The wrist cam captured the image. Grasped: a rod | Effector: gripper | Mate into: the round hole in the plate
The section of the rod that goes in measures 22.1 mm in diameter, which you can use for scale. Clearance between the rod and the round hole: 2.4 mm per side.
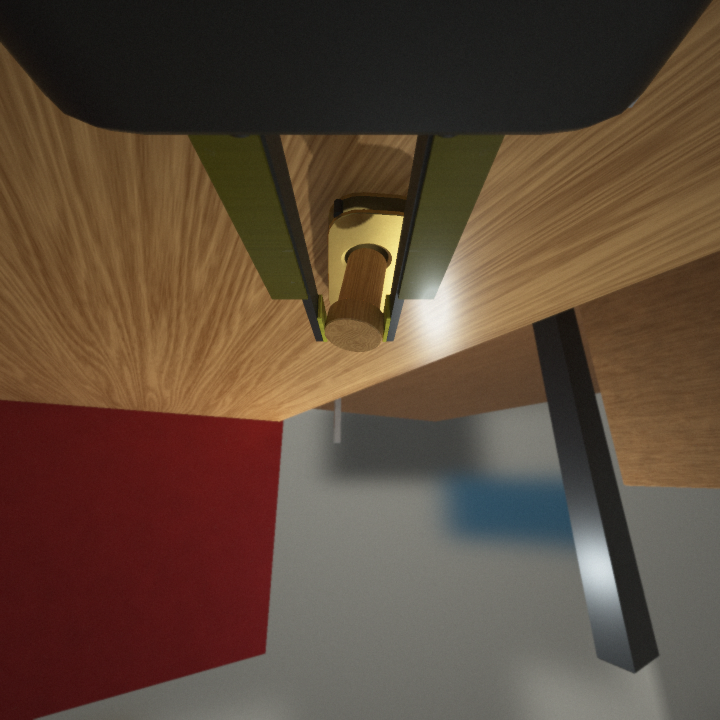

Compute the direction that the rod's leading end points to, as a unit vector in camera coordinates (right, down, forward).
[0.15, -0.86, 0.48]
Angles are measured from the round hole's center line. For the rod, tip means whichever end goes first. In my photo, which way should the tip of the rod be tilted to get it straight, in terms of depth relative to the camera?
Toward the camera
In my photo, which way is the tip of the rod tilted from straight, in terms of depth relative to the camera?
Away from the camera
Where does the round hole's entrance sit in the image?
[366, 260]
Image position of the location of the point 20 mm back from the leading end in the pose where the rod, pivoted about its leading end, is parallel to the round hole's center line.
[367, 295]
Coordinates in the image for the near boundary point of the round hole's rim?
[366, 245]
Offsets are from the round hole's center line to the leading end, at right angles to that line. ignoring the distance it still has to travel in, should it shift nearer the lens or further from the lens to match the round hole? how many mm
further from the lens, 12.2 mm
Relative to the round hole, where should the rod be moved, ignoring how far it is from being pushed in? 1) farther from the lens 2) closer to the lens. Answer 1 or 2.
1
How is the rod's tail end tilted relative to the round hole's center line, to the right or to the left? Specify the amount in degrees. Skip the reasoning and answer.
Left, 9°
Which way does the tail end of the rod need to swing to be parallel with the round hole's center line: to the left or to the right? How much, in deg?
Right, 9°
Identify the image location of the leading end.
[367, 263]
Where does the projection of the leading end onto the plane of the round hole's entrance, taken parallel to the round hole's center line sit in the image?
[367, 247]
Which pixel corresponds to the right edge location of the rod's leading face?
[386, 265]
